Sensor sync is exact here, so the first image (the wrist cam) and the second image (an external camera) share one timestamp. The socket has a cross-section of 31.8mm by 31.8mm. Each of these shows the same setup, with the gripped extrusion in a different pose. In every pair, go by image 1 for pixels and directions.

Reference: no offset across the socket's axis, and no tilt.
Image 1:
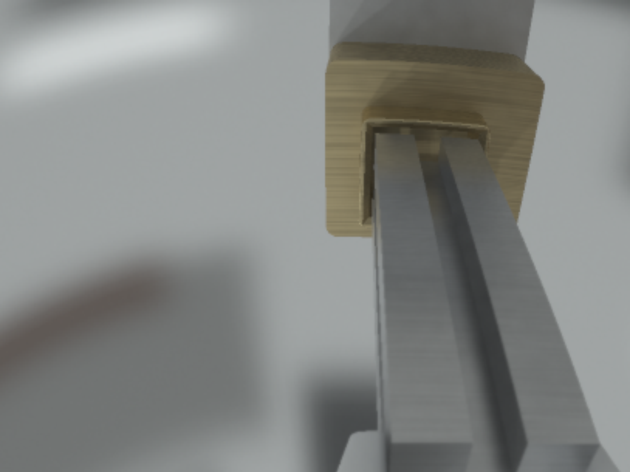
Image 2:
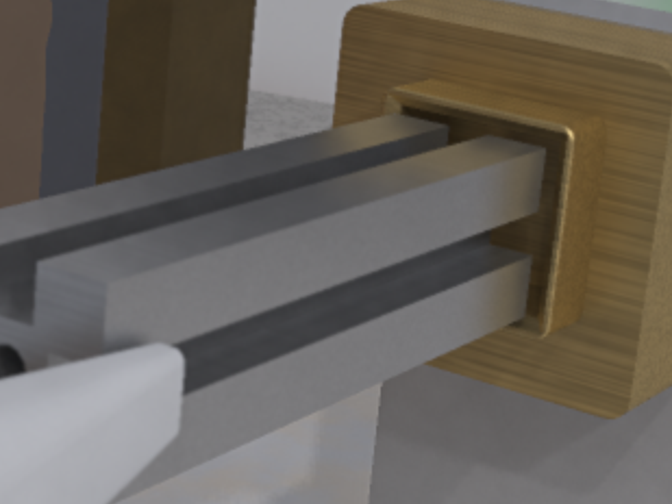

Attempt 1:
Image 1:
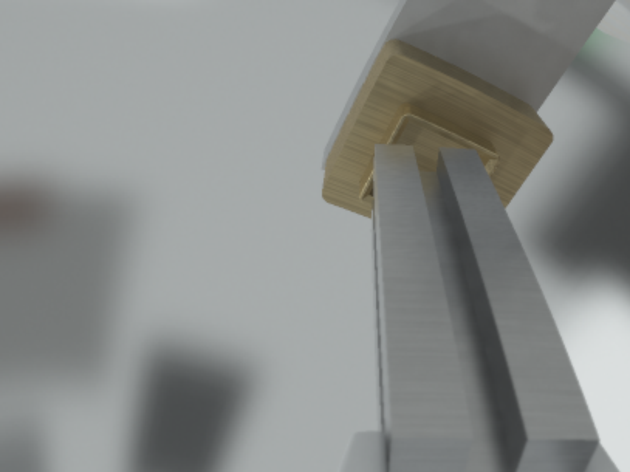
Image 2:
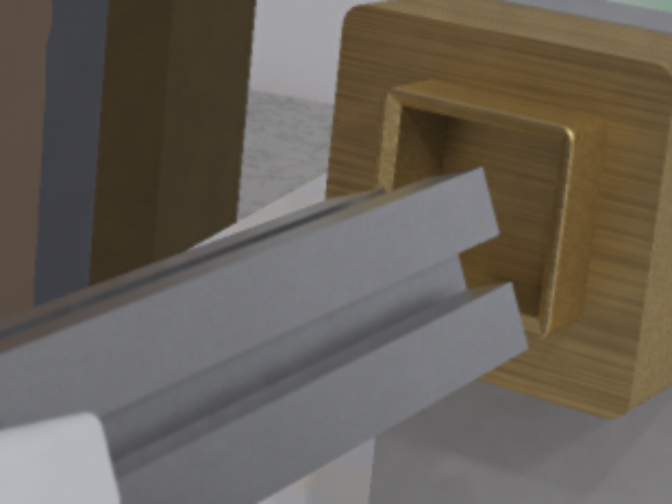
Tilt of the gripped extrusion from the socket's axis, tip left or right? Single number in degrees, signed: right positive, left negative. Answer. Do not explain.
-1

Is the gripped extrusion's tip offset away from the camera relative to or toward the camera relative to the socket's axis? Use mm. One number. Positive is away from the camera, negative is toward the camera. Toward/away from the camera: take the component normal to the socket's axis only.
-8

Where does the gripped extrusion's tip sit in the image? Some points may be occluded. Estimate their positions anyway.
(421, 190)

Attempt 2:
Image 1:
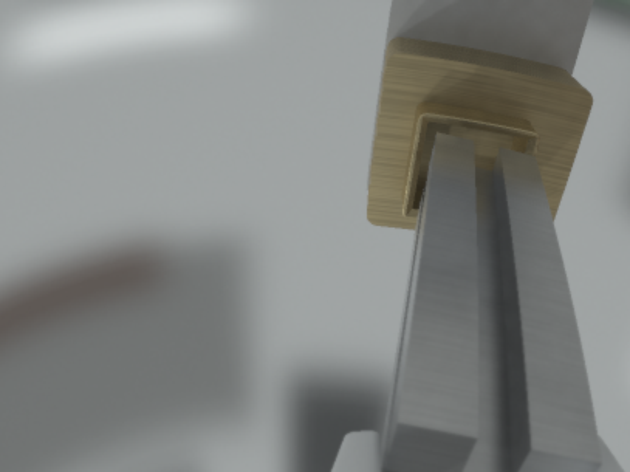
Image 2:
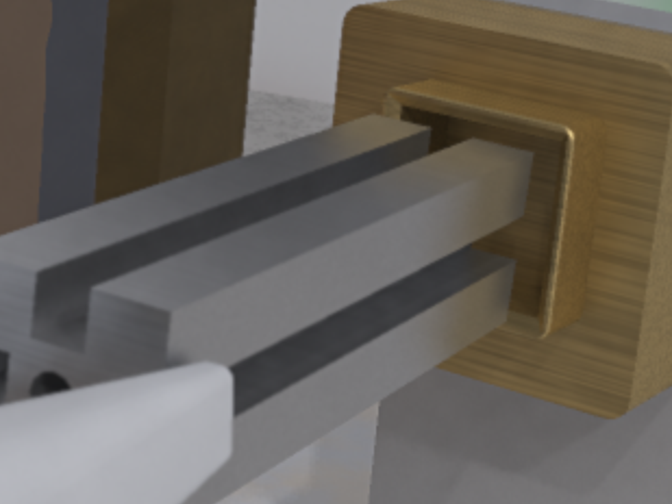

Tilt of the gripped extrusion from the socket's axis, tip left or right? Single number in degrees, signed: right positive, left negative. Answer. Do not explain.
+6

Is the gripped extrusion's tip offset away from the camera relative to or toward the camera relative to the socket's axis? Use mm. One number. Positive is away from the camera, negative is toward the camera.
+1

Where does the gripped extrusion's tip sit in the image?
(474, 186)

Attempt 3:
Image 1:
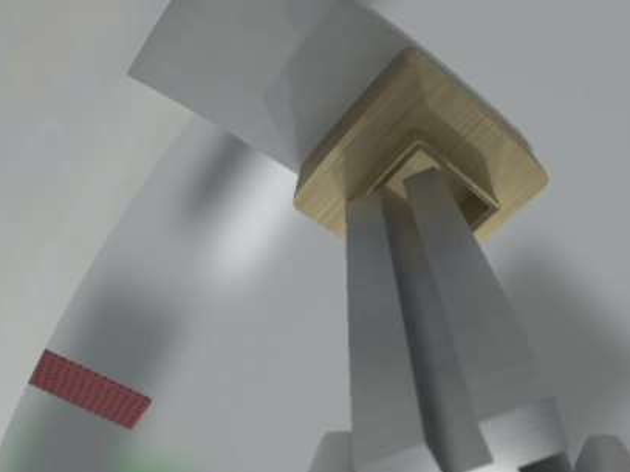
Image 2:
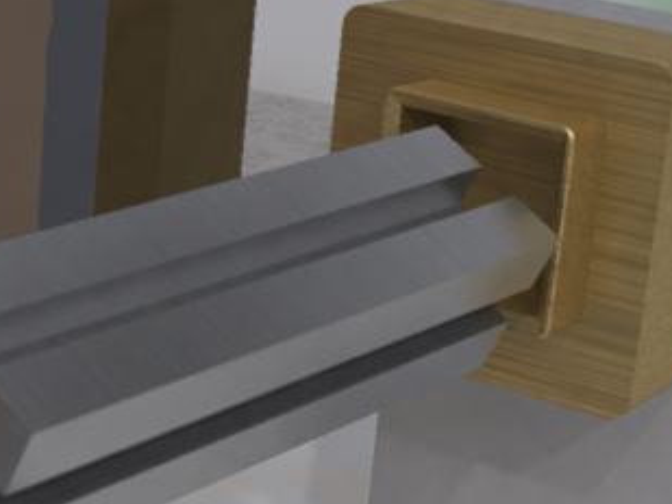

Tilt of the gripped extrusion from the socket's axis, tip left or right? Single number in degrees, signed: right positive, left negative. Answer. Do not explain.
-3

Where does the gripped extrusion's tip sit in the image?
(408, 224)
